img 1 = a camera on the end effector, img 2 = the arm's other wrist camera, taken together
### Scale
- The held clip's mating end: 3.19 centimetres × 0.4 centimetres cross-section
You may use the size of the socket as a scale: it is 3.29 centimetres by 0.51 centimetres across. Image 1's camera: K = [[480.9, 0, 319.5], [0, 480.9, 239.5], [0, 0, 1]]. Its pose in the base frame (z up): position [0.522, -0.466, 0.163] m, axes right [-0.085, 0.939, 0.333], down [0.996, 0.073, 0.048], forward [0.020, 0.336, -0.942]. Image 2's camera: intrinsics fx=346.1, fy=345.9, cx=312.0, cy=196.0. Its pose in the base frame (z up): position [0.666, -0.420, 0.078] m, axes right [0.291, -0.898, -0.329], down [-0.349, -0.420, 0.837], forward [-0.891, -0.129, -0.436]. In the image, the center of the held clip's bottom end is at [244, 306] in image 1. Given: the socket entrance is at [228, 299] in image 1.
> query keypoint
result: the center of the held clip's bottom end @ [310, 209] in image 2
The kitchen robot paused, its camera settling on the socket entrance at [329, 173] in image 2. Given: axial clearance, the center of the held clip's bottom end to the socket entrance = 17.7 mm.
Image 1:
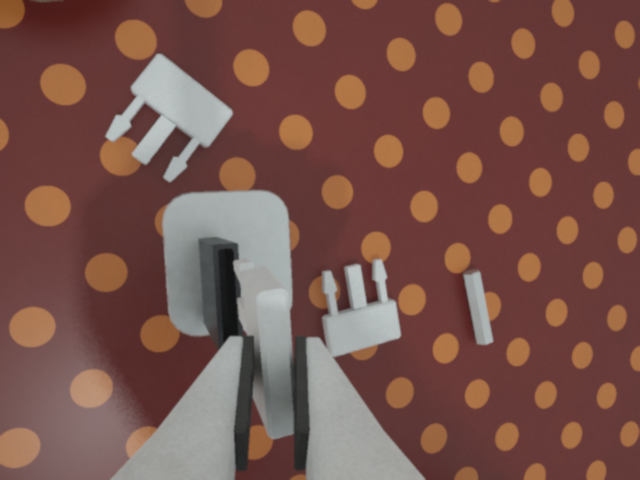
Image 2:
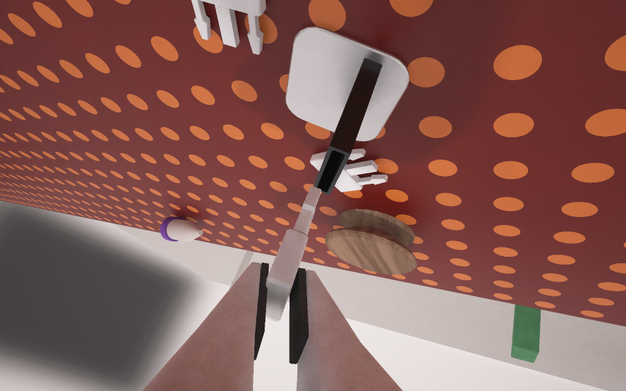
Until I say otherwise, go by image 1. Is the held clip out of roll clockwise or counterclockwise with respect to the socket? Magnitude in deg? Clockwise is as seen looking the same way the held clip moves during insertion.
4° counterclockwise

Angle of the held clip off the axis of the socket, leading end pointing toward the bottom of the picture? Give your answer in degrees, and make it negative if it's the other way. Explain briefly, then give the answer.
Leading end at [244, 306]
30 mm back along its center line: [269, 351]
If it were straight, that would be at [268, 329]
The difference has a component of 22.6 px toward the bottom of the picture
At about 4.23 px/mm, that's 22.6 / 4.23 = 5.3 mm
Its back end leans asin(5.3 / 30) = 10° that way, so its leading end points toward the top of the picture
=> -10

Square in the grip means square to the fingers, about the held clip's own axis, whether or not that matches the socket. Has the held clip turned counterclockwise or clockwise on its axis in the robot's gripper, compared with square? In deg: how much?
6° counterclockwise
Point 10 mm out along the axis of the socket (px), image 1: [233, 304]
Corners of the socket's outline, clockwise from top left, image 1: [217, 249], [233, 248], [239, 347], [223, 349]
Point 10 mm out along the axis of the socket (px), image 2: [321, 194]
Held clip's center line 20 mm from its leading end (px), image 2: [292, 254]
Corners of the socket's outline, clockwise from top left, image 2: [332, 149], [345, 154], [327, 192], [316, 188]
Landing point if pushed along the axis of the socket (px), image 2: [324, 172]
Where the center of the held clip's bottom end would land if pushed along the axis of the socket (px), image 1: [234, 296]
